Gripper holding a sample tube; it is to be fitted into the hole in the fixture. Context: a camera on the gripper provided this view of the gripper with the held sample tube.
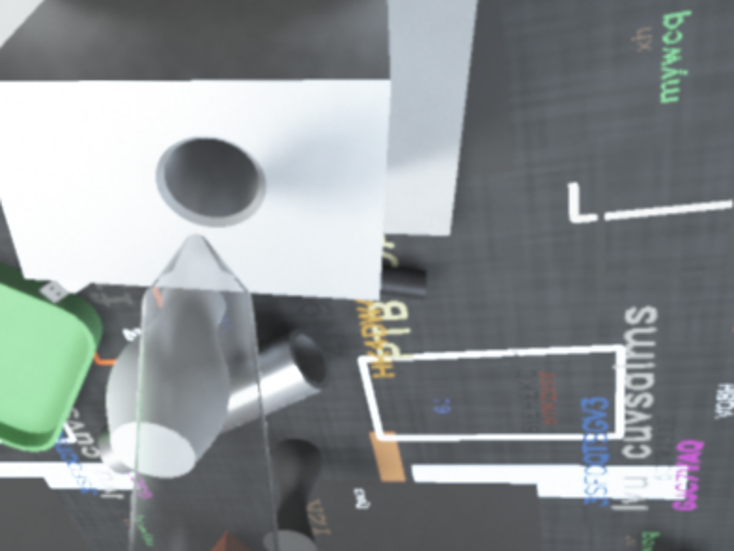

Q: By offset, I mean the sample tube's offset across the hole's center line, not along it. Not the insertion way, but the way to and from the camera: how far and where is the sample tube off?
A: 4.8 mm too far from the camera
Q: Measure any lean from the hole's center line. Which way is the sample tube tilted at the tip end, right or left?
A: Left
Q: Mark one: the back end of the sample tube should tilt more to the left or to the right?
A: left
